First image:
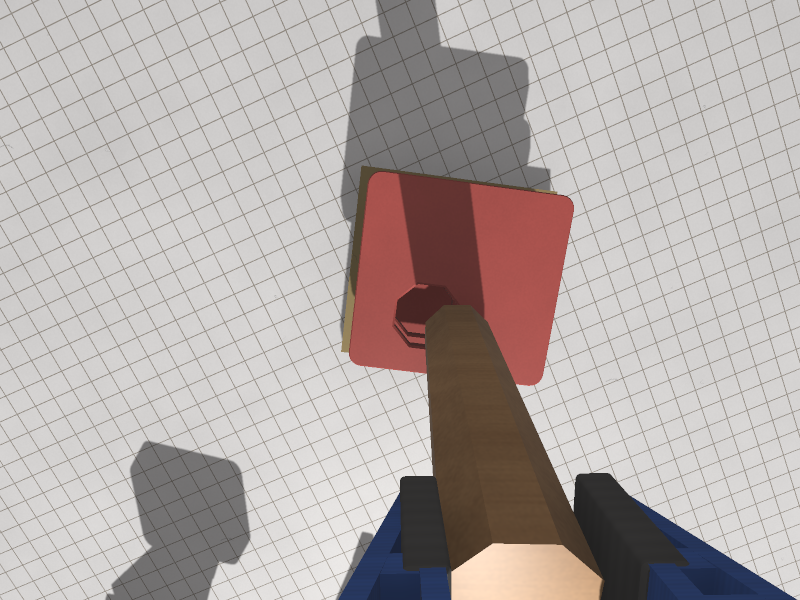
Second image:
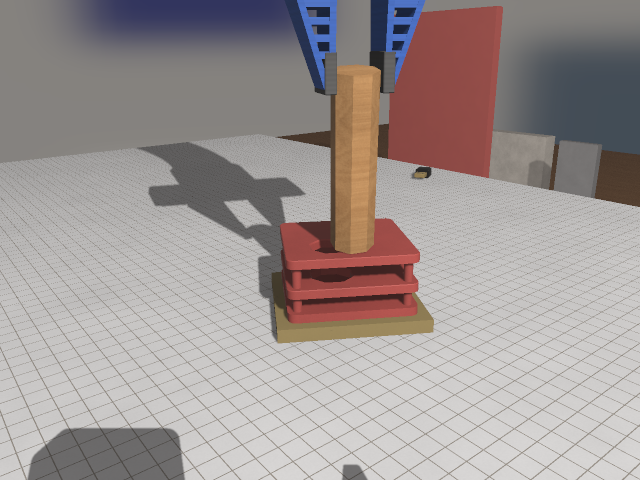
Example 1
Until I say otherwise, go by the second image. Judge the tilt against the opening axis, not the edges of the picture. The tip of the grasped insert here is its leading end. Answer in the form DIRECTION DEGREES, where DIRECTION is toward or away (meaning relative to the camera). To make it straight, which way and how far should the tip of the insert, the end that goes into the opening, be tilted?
toward 11
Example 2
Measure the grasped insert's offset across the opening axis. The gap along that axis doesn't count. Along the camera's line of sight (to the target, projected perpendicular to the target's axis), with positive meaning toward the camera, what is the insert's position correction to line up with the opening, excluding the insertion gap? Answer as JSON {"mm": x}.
{"mm": -2.7}
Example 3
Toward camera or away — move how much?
2.7 mm away from the camera.
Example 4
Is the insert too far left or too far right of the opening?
right
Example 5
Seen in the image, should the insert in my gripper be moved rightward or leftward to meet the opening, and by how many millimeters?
Leftward, 11.3 mm
